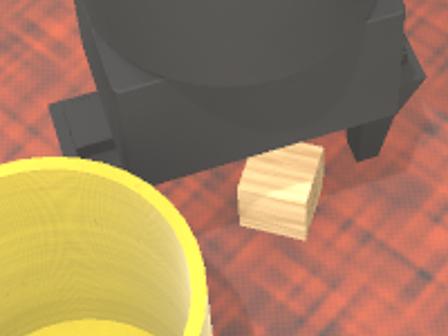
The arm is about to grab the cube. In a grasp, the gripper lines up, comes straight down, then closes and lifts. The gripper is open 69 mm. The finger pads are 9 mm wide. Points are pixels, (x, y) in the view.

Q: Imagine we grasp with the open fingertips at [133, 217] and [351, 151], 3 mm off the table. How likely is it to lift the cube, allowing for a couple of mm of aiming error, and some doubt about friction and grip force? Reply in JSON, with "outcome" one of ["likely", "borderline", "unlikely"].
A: {"outcome": "borderline"}
